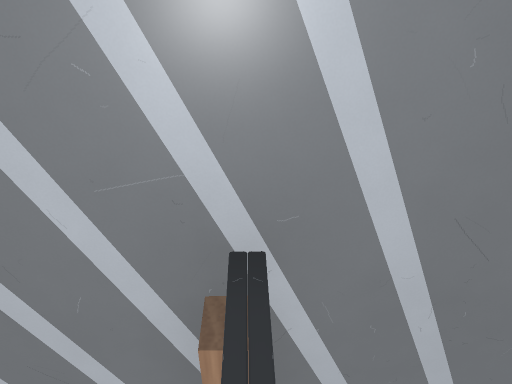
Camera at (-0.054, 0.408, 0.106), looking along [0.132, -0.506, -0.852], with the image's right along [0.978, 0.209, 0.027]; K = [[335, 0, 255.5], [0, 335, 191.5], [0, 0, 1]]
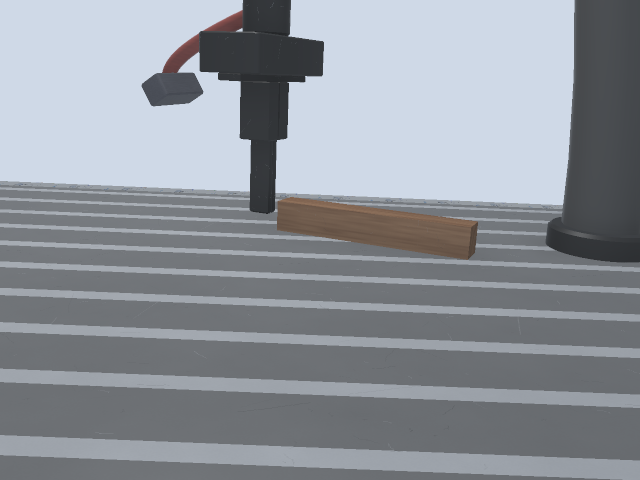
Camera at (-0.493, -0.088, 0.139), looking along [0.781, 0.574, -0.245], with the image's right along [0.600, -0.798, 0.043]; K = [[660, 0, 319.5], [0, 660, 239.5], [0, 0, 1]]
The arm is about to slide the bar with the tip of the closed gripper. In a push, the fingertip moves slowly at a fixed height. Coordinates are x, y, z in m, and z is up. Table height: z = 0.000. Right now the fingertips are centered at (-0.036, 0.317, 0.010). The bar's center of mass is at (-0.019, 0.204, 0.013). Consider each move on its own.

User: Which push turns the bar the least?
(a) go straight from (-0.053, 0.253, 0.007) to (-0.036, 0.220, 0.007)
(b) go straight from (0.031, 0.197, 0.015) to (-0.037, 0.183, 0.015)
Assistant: (a)

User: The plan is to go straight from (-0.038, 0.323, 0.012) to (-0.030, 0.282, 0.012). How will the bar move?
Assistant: It slides along with almost no turn.

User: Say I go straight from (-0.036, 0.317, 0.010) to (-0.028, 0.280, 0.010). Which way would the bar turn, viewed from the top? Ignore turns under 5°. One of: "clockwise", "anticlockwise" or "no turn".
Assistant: no turn

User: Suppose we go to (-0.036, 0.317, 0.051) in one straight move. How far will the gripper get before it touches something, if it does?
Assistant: All the way

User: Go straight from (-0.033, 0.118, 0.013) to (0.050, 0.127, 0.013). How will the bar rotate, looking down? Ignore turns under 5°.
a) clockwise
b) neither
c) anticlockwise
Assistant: c

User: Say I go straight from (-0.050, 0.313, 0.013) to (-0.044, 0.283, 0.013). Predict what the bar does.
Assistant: It slides along with almost no turn.
